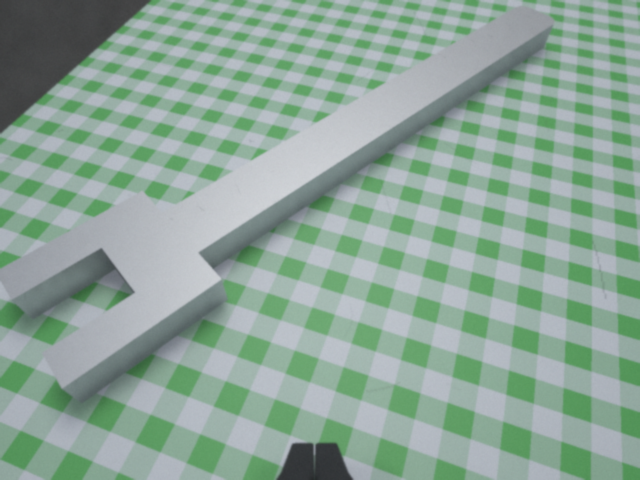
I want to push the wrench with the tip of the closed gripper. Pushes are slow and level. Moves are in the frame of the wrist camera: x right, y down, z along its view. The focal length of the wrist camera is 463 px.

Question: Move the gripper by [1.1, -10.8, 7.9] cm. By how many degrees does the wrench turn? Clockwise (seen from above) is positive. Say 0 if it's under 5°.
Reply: 0
